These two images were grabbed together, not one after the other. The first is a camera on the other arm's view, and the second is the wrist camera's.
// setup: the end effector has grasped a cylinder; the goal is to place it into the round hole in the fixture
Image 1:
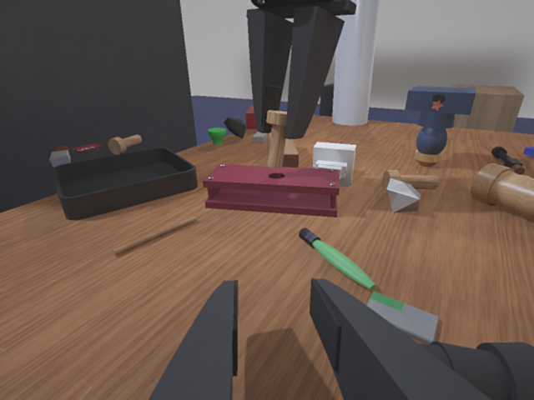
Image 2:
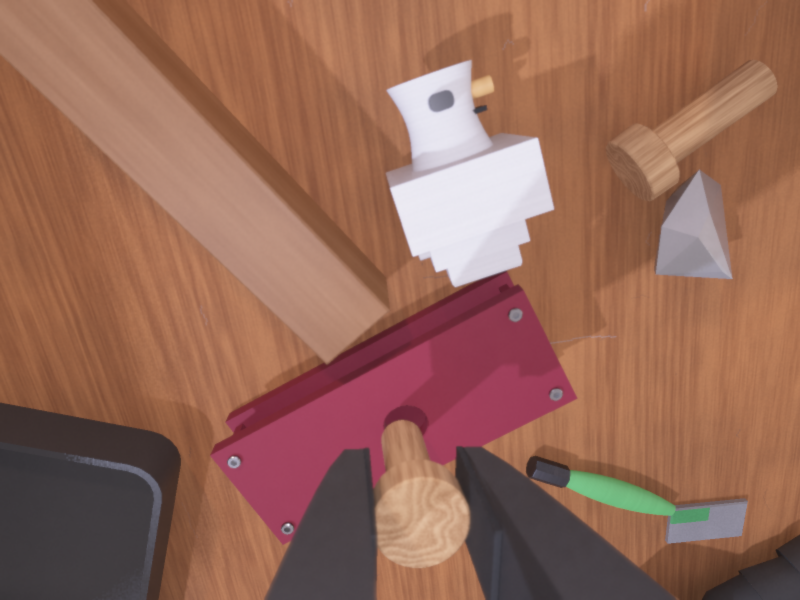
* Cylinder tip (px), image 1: x=274, y=166
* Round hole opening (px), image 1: x=276, y=175
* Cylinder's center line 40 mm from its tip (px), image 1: x=281, y=117
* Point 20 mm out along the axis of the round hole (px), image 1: x=276, y=152
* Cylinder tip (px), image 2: x=401, y=439
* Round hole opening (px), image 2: x=406, y=425
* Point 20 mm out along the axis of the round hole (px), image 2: x=411, y=464
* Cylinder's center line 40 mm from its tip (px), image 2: x=419, y=514
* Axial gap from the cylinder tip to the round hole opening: 7.8 mm
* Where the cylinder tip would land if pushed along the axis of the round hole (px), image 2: x=400, y=425
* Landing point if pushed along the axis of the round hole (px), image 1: x=274, y=175
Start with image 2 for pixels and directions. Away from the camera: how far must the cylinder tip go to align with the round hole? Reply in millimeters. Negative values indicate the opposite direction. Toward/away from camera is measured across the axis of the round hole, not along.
0.3
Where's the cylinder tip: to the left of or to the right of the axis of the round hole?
Left
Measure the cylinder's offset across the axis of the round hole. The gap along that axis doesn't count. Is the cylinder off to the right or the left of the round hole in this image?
The left
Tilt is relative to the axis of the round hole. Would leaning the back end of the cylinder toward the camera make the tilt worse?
Yes
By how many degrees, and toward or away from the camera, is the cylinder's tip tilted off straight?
9 degrees, away from the camera.
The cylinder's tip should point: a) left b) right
b
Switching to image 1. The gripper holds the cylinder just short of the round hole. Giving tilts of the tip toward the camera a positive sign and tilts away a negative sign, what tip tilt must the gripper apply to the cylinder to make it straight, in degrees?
-6°
